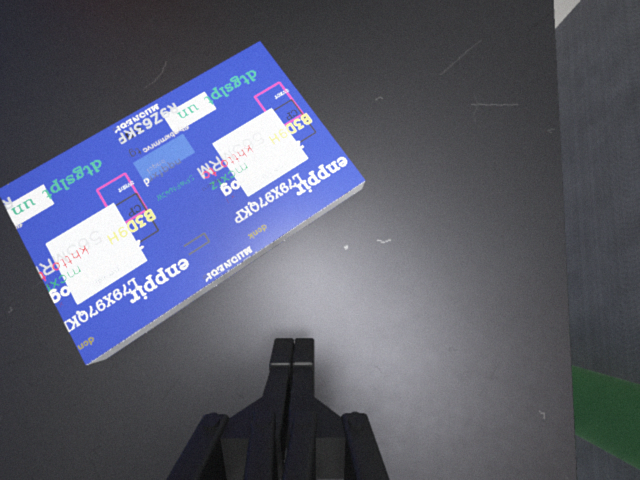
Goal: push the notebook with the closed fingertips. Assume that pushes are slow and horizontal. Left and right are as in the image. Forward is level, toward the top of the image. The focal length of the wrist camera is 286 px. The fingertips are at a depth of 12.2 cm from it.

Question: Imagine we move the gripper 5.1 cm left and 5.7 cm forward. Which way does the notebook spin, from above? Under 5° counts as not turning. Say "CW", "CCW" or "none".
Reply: CW

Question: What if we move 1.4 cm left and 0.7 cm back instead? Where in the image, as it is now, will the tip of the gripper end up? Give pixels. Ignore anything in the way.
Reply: (262, 373)
